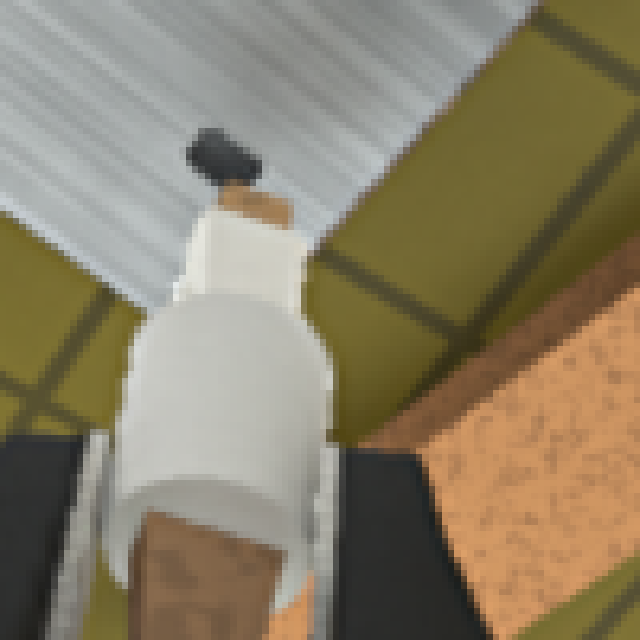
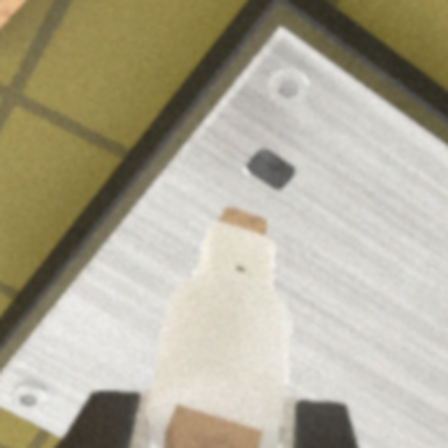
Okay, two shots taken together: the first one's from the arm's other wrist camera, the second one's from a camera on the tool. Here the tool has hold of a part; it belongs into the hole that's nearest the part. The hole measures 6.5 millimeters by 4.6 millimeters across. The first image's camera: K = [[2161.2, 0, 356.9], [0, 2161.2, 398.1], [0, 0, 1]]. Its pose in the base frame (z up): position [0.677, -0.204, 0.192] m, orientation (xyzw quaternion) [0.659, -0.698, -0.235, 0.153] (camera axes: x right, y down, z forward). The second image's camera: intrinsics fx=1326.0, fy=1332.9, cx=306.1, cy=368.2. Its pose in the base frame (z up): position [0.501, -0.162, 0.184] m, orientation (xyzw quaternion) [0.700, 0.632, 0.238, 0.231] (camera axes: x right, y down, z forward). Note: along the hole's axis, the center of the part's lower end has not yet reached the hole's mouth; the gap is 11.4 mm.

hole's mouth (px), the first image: [223, 164]
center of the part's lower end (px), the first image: [252, 211]
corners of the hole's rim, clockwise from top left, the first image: [209, 124], [268, 168], [237, 204], [179, 160]
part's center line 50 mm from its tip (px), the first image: [200, 606]
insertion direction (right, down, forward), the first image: [0.10, -0.53, 0.84]
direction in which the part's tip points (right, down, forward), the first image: [0.03, -0.58, 0.81]
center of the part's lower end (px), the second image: [241, 224]
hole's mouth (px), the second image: [271, 170]
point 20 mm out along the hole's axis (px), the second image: [274, 250]
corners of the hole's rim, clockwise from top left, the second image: [262, 146], [299, 171], [279, 194], [242, 170]
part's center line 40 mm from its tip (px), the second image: [217, 405]
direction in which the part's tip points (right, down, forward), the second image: [0.03, -0.58, 0.81]
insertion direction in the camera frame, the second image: [-0.04, -0.62, 0.78]
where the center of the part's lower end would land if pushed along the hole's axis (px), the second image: [241, 180]
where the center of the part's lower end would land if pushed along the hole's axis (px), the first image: [270, 151]

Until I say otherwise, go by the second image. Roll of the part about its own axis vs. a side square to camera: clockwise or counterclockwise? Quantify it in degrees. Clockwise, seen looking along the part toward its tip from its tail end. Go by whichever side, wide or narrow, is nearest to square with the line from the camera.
clockwise, 12°

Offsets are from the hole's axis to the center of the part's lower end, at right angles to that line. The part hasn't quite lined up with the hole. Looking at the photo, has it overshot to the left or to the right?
It has overshot to the left.

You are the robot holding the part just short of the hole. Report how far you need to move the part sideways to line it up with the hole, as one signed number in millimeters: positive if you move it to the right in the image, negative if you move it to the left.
+4.2 mm

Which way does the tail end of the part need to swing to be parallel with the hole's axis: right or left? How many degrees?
right, 4°

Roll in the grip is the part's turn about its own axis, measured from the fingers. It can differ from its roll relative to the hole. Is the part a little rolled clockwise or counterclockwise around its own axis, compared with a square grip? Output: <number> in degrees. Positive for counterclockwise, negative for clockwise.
-18

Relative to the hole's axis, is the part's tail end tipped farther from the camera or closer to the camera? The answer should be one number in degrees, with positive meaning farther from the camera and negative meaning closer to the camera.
-3

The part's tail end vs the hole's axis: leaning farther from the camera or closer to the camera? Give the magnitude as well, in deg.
closer, 3°

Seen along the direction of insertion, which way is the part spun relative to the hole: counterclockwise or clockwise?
It's spun counterclockwise.

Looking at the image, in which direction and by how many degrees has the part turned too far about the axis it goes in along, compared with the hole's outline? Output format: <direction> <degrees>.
counterclockwise 18

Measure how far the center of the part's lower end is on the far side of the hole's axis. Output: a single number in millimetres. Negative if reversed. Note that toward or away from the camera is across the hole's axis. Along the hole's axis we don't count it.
1.5

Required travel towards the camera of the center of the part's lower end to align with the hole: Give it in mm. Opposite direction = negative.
1.5

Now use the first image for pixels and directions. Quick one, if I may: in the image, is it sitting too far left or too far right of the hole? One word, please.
right

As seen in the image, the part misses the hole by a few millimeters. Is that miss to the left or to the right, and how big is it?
To the right, 3.5 mm
